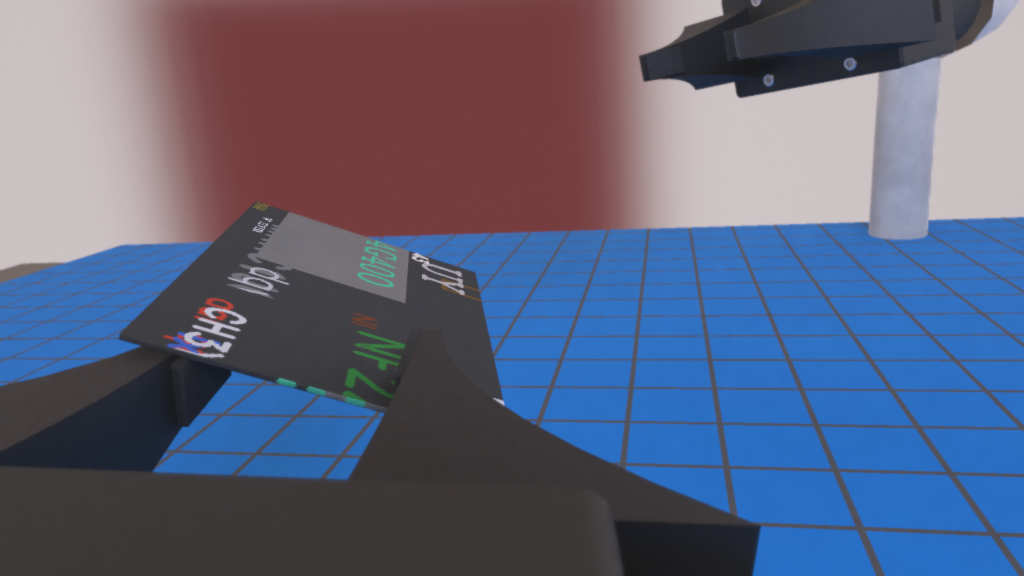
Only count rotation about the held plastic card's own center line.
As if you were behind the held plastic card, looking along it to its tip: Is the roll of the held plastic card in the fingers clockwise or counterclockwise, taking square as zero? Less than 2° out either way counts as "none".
clockwise

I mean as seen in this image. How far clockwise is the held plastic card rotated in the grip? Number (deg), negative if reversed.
+18.1
